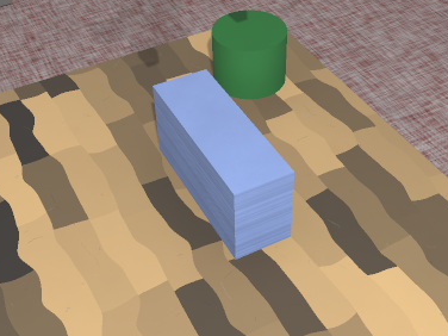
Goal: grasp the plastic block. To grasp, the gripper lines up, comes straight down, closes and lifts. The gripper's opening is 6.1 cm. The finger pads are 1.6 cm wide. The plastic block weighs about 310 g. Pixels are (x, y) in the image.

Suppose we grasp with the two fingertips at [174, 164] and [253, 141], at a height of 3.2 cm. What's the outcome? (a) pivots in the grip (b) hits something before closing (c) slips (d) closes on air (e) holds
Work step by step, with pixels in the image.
Way in: clear.
The fingers overlap it by 2.9 cm from their tips.
Width at the pads: 4.3 cm
Once gripped, the pads press on it head-on.
Weight: about 310 g
Center of mass: [220, 159], 0.7 cm horizontally from the middle of where it's gripped
The pads can hold that.
Answer: e
